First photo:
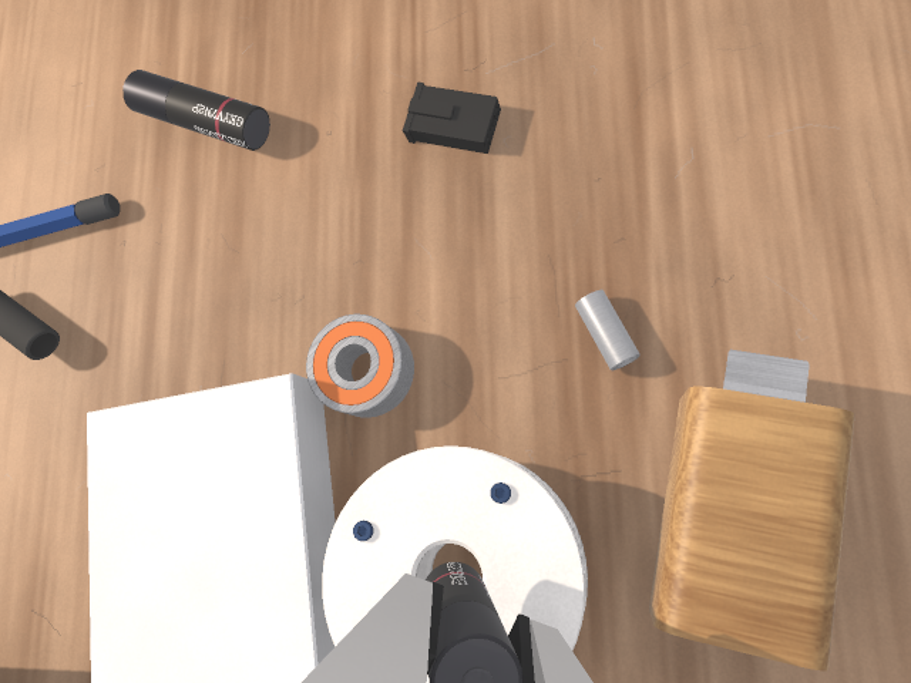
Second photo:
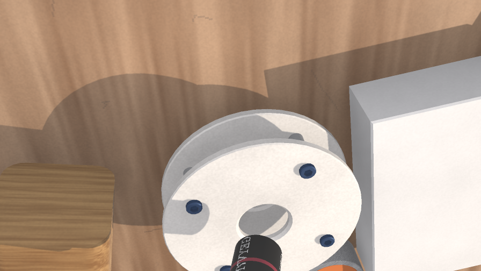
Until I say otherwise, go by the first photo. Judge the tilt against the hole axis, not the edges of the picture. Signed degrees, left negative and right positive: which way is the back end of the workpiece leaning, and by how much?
+16°
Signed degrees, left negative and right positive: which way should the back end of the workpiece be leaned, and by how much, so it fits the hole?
-16°
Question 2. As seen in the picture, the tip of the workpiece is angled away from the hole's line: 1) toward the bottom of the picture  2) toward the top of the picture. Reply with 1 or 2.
2
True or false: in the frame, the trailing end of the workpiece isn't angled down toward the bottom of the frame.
False
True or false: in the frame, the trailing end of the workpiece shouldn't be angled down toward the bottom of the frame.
True
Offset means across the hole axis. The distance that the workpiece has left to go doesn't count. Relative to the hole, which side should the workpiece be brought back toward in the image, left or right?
Left
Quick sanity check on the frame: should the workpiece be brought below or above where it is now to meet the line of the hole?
Above
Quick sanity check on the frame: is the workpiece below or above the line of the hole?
Below
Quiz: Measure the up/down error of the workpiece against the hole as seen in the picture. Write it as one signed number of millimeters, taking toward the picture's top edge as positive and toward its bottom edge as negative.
-1.6 mm
